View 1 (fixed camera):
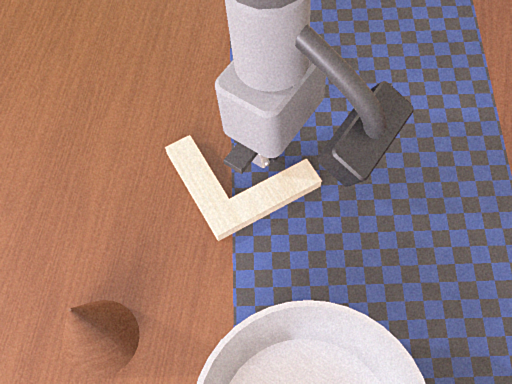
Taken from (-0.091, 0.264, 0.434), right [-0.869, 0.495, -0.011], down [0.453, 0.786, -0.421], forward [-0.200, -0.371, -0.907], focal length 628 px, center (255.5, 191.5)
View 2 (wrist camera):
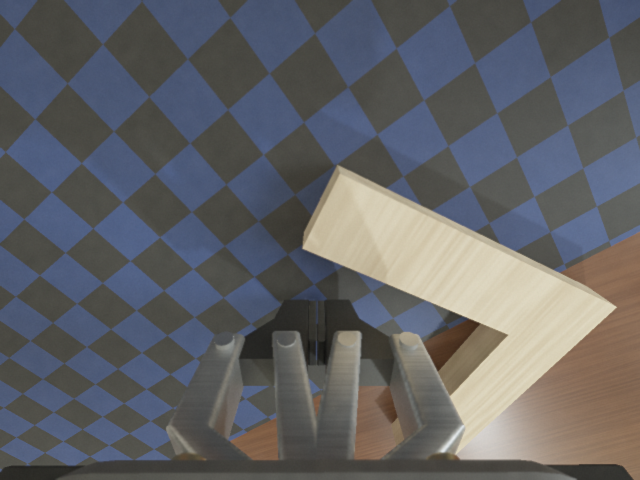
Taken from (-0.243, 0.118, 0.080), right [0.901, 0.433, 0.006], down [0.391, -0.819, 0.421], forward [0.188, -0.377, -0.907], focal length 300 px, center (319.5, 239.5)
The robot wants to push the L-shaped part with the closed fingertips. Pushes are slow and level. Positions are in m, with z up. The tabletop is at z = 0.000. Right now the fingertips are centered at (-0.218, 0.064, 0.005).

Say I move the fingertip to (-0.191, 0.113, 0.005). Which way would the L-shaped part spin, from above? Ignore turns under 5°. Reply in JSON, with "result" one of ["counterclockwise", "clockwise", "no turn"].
{"result": "clockwise"}
